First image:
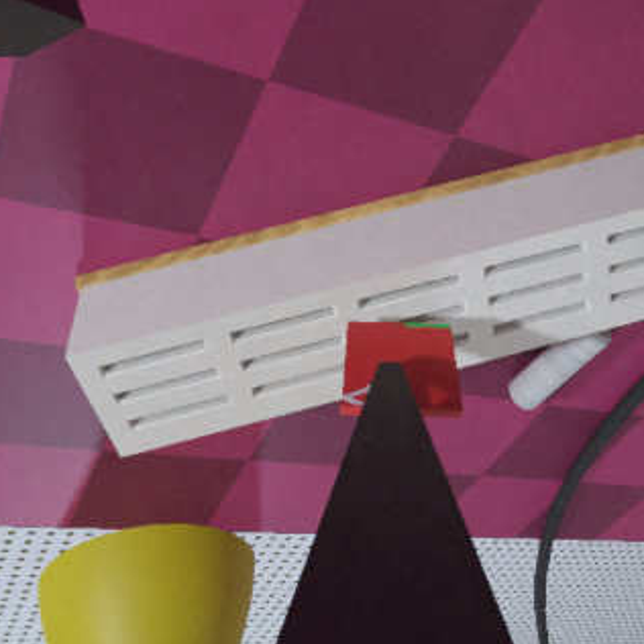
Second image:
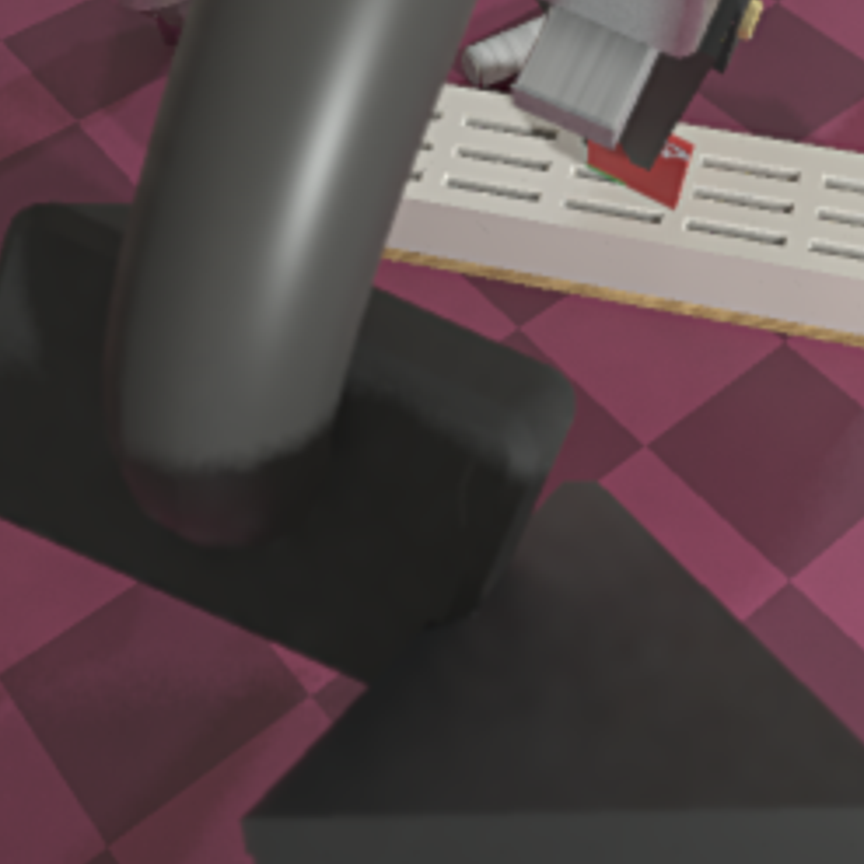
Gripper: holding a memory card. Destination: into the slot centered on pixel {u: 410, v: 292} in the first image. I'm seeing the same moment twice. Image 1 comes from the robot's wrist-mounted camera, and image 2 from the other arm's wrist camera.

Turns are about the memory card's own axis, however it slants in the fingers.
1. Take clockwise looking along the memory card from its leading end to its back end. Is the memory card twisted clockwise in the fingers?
no

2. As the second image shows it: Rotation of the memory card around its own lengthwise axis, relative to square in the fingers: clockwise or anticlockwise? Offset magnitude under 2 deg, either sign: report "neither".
clockwise

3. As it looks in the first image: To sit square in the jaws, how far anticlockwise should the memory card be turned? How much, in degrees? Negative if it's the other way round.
3
